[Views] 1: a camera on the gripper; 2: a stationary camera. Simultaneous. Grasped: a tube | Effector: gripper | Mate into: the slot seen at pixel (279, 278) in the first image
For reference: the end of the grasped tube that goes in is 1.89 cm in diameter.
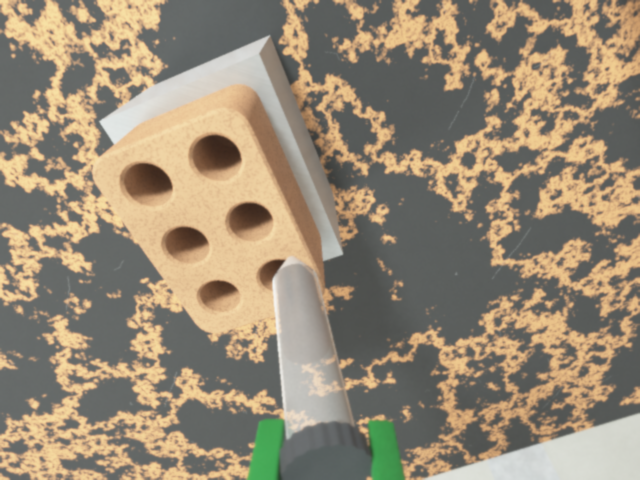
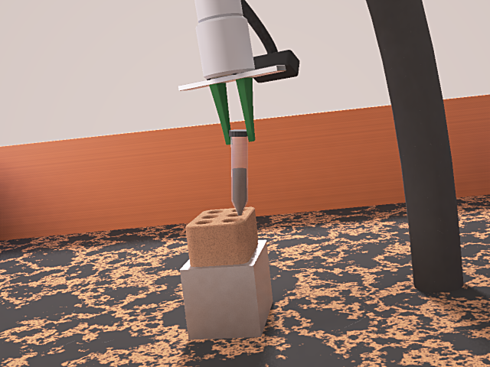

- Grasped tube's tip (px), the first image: (291, 260)
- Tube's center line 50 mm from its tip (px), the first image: (304, 338)
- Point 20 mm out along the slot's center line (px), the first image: (278, 305)
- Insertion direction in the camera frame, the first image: [-0.04, -0.52, 0.86]
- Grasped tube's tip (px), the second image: (240, 215)
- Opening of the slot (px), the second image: (230, 220)
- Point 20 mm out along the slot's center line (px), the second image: (228, 203)
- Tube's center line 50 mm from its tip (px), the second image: (239, 172)
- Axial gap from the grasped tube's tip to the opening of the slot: 3.2 mm
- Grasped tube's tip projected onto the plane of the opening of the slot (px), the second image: (240, 218)
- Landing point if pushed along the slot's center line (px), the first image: (292, 256)
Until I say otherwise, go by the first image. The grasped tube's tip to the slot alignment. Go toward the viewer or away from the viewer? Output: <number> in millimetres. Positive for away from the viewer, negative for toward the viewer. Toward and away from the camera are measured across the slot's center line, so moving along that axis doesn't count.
12.4
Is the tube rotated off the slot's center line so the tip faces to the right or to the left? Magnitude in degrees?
Left, 6°
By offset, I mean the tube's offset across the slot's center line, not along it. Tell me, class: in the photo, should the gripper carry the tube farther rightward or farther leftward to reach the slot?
It should carry it farther leftward.
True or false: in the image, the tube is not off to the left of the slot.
True
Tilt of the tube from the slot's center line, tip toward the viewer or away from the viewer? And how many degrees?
Away, 1°
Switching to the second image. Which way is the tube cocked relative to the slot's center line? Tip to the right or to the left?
Left
